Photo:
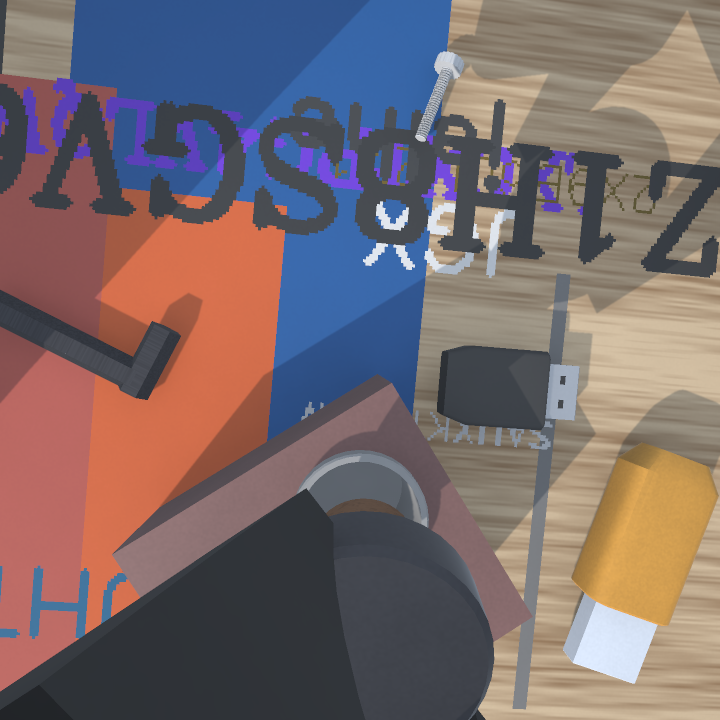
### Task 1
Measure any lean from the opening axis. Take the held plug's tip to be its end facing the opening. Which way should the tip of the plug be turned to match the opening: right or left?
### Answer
Left
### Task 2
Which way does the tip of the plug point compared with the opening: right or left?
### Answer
Right
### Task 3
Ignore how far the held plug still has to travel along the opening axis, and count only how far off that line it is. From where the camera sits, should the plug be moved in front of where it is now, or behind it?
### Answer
in front
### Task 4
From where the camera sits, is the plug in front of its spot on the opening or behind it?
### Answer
behind
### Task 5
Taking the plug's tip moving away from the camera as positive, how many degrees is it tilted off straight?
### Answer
-9°
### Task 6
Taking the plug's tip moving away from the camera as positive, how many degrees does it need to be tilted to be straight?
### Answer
9°
